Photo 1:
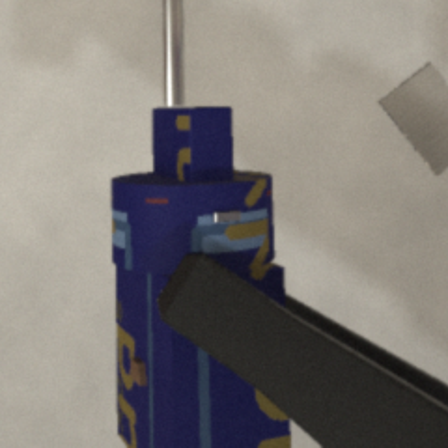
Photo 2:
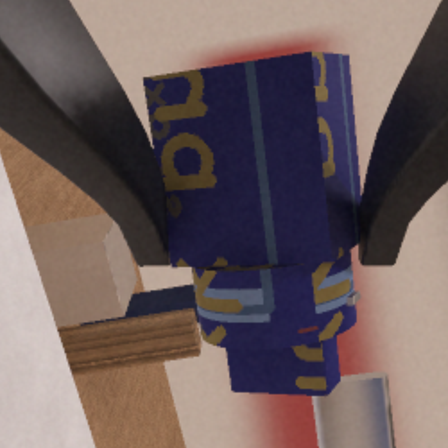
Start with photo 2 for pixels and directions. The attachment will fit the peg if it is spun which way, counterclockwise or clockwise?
counterclockwise
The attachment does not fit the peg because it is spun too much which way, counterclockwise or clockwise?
clockwise
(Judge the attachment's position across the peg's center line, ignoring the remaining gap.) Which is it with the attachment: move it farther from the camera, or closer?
Move it farther from the camera, 2 mm.
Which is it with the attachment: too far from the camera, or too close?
Too close to the camera, 2 mm.
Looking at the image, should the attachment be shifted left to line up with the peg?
No
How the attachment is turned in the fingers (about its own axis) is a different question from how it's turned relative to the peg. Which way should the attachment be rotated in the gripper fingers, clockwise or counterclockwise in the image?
Counterclockwise
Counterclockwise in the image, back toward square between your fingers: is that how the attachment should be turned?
Yes
